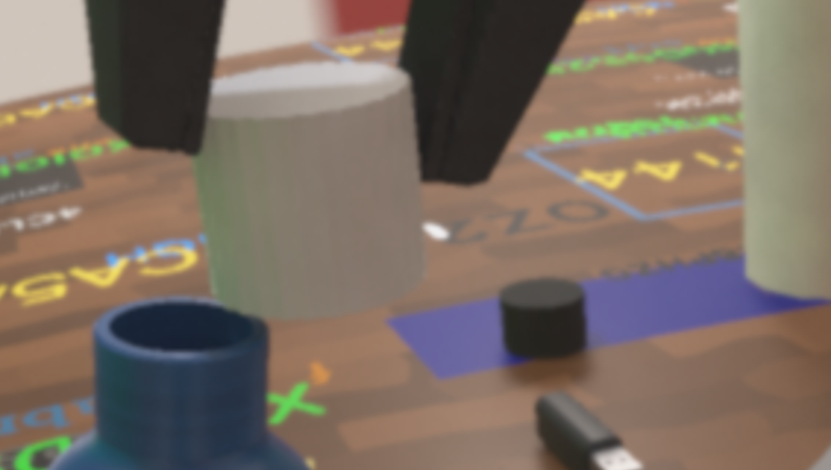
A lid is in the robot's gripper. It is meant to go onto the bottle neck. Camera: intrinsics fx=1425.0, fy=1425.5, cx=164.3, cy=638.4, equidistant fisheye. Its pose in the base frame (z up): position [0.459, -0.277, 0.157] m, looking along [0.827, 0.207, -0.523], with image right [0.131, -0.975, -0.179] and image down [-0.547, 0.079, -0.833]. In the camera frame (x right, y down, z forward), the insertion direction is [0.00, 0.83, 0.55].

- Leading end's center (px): x=319, y=277
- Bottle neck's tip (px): x=181, y=325
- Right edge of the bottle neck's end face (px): x=270, y=328
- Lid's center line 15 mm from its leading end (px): x=300, y=126
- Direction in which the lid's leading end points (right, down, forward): [0.15, 0.81, 0.56]
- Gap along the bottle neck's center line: 0.4 cm
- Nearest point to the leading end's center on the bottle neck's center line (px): x=181, y=288
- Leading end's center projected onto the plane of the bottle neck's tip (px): x=317, y=313
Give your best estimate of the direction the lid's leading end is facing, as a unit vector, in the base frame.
[0.04, 0.03, -1.00]
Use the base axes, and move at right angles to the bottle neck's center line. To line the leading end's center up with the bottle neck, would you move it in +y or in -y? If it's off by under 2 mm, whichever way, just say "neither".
+y
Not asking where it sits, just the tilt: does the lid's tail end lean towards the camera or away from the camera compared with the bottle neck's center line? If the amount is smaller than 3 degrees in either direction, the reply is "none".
none
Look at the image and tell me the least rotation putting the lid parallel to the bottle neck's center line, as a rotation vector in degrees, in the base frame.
[9, 2, 0]
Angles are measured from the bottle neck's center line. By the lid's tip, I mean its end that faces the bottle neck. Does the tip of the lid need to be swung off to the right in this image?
No.
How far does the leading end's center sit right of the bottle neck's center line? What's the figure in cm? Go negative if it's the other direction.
1.3
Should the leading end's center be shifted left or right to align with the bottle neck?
Left
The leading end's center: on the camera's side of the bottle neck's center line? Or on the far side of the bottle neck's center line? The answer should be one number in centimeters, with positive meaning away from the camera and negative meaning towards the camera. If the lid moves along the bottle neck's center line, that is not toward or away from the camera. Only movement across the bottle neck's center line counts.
0.4
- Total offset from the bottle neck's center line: 1.4 cm
